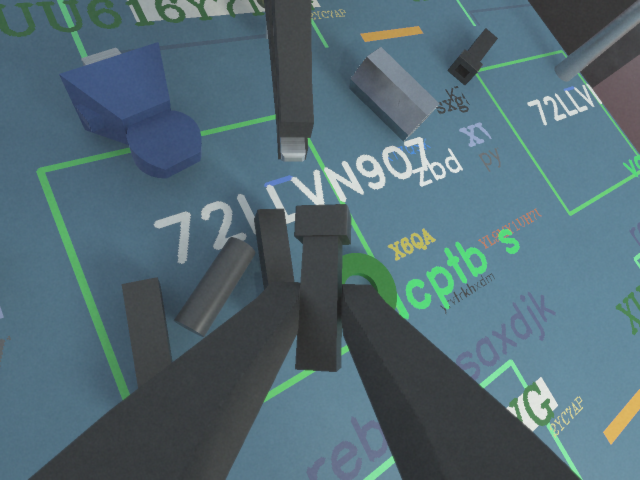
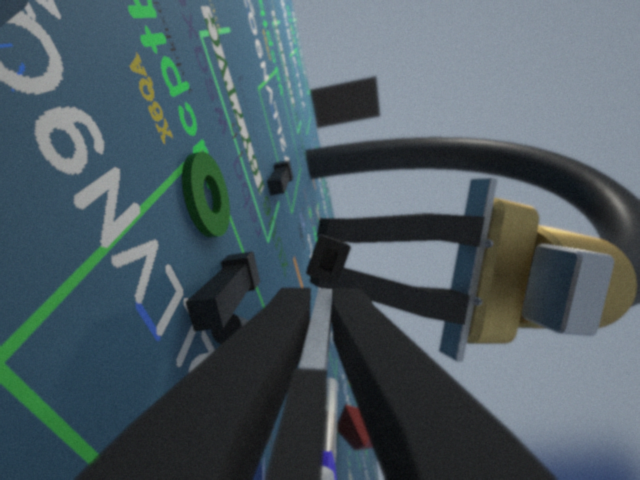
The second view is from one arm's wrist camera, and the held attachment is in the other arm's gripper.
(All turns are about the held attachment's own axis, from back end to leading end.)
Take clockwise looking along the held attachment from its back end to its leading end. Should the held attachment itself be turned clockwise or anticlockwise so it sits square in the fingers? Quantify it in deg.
clockwise, 10.7°
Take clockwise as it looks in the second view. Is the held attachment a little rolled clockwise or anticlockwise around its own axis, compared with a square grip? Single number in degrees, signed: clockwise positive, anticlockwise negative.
10.7
